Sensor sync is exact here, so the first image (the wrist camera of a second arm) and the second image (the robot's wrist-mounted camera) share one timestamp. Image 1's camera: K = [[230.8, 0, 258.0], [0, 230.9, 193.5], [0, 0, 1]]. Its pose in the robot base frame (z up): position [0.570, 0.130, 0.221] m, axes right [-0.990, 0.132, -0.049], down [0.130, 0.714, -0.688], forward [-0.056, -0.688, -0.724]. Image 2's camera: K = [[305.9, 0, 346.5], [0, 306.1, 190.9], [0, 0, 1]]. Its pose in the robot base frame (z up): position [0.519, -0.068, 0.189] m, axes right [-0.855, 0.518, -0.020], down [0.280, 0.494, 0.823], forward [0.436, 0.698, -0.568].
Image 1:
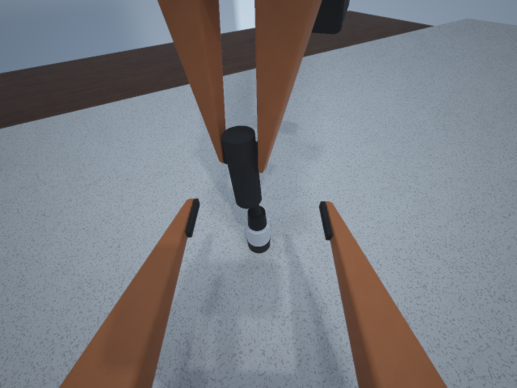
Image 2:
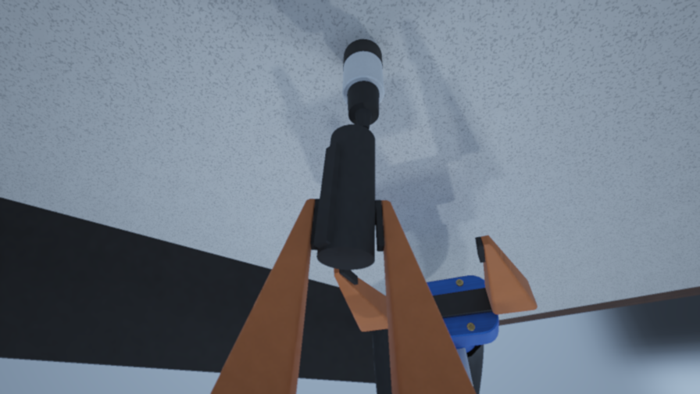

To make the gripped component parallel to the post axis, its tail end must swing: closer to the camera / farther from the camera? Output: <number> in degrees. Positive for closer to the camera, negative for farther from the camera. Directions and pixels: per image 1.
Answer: 1.1
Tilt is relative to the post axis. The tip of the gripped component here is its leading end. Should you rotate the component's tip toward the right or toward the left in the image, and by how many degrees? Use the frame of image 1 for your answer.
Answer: Toward the left, 1.7°
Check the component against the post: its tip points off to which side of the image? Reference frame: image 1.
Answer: Right
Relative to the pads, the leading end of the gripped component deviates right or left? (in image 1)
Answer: Right
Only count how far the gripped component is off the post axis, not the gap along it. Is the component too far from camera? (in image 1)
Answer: Yes
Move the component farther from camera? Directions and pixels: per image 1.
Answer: No
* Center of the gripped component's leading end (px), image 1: (248, 199)
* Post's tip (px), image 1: (255, 204)
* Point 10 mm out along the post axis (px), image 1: (254, 195)
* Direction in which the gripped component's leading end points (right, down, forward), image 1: [0.08, 0.70, 0.71]
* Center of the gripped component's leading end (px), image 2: (352, 140)
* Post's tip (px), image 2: (363, 129)
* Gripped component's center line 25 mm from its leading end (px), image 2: (350, 187)
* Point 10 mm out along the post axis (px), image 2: (364, 146)
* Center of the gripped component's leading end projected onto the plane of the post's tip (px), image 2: (353, 131)
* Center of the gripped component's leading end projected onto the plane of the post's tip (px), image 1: (249, 203)
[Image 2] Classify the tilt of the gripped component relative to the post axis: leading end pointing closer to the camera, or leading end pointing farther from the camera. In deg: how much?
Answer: 0.2° farther
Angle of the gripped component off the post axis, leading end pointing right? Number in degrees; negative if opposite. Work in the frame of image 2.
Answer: 2.0
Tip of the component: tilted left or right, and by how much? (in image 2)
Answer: Right by 2.0°
